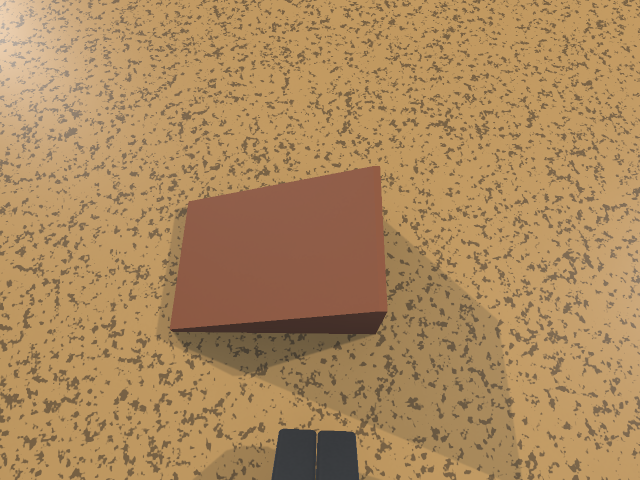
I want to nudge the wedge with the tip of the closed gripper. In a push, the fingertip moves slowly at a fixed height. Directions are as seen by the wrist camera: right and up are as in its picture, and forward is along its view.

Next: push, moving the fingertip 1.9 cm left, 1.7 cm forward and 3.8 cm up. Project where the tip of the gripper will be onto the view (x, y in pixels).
[251, 291]

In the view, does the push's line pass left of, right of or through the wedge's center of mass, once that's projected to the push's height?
Left of it

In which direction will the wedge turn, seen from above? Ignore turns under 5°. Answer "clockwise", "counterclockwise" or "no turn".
clockwise
